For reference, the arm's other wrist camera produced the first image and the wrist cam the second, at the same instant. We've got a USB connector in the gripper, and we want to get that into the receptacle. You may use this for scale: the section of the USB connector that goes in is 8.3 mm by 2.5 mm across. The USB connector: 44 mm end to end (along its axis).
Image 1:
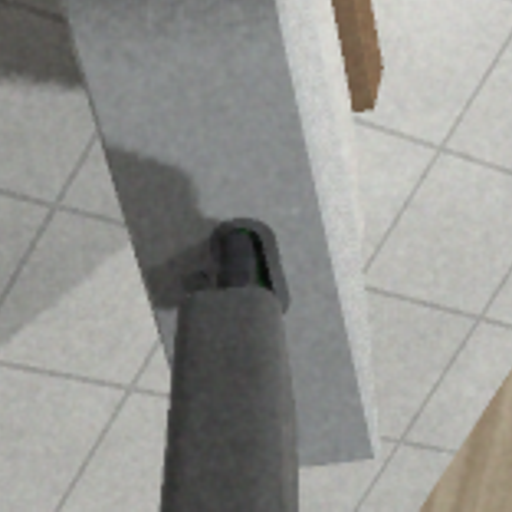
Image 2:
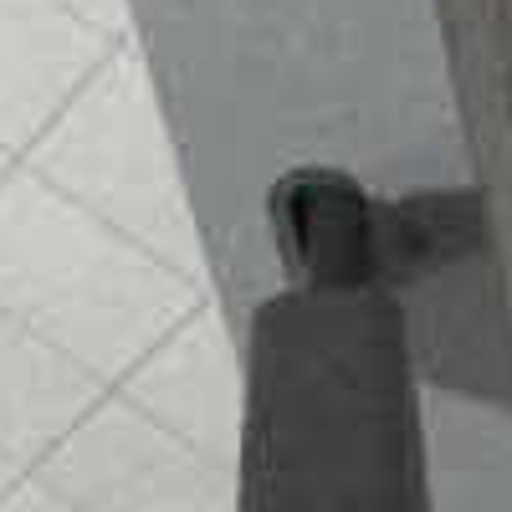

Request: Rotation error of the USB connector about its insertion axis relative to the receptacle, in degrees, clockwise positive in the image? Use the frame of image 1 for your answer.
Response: +4
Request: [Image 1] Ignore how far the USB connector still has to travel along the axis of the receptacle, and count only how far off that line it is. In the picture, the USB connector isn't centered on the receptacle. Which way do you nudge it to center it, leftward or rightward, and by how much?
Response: Rightward, 1 mm
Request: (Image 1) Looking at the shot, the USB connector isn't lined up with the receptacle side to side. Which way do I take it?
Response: Right
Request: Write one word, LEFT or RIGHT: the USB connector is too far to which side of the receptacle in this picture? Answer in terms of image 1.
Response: LEFT
